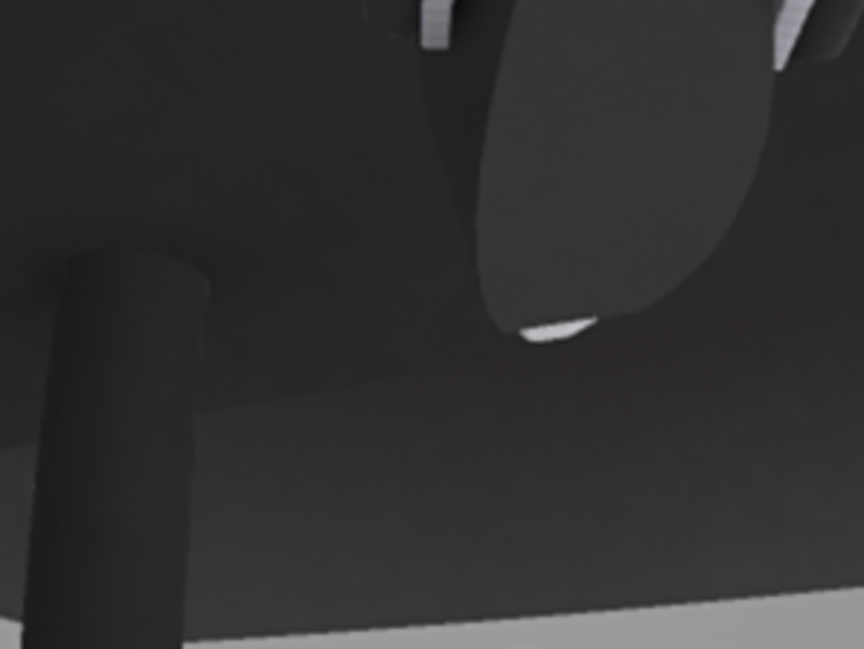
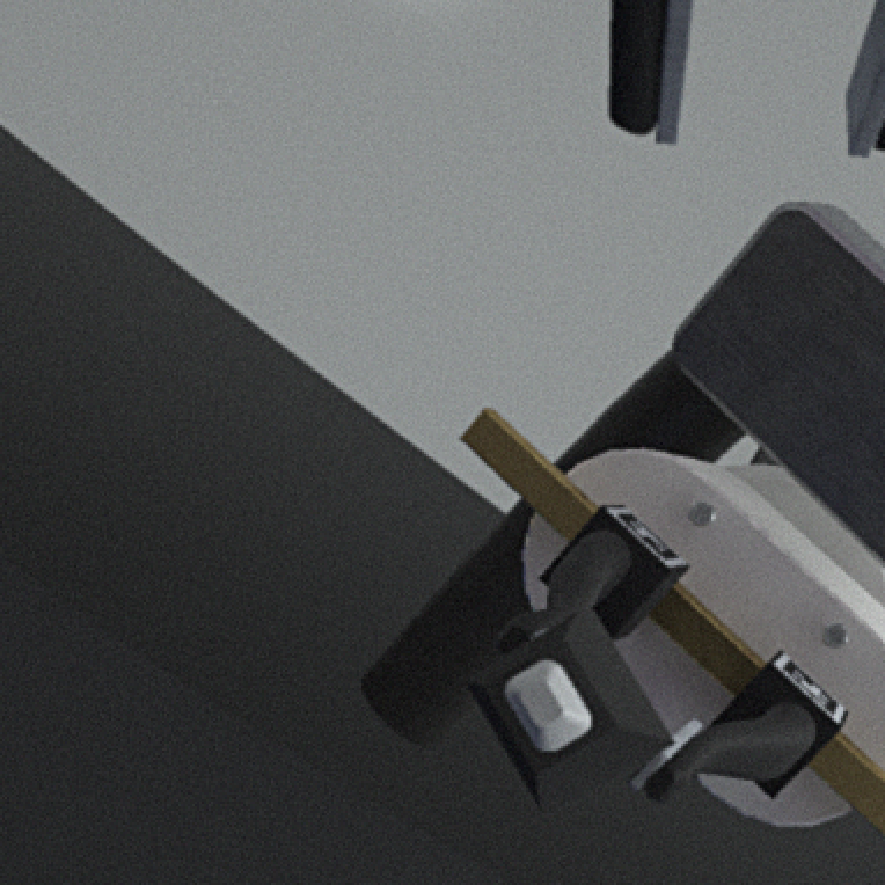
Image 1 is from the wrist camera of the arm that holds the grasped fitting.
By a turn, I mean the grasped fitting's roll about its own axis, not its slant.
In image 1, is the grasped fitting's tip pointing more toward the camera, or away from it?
Away

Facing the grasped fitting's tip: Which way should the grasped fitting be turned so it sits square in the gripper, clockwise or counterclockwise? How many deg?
Counterclockwise, 15°
